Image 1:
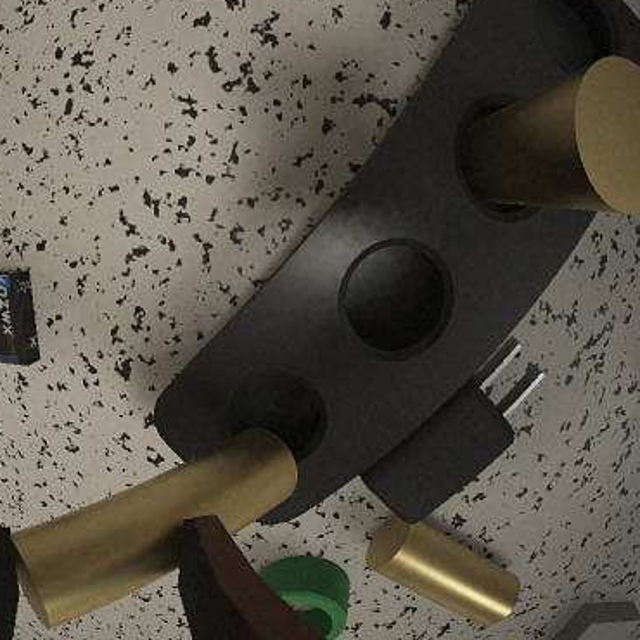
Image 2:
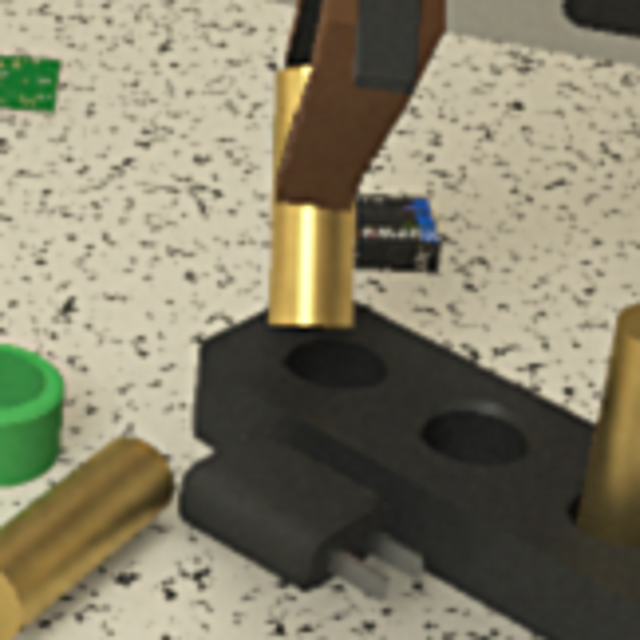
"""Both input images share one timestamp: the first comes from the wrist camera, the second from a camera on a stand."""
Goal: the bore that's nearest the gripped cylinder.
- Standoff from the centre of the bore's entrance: 9 mm
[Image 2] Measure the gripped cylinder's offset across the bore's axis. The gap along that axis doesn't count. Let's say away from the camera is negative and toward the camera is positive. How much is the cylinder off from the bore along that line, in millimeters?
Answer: +1 mm
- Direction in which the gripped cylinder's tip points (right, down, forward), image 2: [-0.03, 1.00, -0.05]
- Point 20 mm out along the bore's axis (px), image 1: [258, 463]
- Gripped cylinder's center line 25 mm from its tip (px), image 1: [186, 511]
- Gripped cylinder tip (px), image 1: [265, 464]
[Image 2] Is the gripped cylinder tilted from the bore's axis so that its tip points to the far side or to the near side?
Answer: Near side
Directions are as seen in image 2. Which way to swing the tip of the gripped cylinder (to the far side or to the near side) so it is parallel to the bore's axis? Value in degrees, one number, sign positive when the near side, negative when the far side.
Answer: -32
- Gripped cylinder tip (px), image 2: [310, 326]
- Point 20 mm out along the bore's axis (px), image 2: [347, 287]
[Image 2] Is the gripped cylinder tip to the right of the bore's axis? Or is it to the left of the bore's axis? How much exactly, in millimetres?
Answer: 8 mm left
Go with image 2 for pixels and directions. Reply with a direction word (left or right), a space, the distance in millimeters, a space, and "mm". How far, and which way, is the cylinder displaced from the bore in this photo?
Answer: left 8 mm
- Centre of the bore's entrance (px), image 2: [337, 358]
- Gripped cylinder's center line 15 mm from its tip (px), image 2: [311, 264]
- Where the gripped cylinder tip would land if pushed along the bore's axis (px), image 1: [270, 447]
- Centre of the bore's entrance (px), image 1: [271, 421]
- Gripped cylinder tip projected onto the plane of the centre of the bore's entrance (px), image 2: [306, 356]
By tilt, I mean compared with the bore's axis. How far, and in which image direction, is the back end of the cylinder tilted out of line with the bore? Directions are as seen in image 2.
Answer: 6° to the left
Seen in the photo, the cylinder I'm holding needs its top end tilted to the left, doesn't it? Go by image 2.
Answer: No
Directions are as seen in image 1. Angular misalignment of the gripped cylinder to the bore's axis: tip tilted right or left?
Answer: Right
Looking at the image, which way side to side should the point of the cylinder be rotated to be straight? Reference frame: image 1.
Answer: Left
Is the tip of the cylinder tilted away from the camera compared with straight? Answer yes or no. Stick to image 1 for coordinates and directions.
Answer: no
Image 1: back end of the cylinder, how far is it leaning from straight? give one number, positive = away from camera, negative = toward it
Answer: +9°
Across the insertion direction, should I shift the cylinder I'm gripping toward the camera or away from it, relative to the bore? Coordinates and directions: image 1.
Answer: I should shift it toward the camera.
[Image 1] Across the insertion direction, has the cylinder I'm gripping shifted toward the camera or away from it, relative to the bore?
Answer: It has shifted away from the camera.
